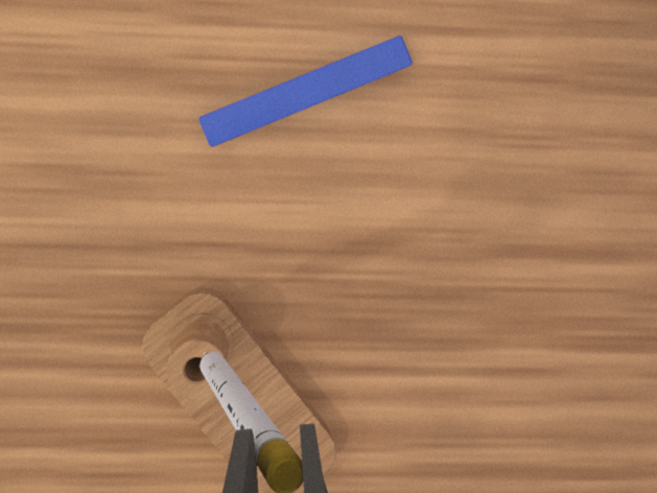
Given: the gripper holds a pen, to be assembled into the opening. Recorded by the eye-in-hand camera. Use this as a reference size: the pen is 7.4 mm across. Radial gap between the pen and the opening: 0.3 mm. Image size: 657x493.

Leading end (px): [205, 353]
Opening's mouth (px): [196, 370]
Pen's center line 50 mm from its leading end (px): [236, 400]
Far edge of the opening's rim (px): [194, 382]
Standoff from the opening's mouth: 8.5 mm
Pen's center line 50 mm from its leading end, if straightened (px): [194, 406]
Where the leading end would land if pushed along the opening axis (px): [206, 346]

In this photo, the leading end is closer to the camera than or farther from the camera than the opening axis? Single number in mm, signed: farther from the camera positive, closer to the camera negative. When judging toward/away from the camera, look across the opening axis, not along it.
-7.9

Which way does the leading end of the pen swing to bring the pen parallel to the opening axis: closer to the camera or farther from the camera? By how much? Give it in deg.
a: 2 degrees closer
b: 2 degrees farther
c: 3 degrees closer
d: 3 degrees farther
c
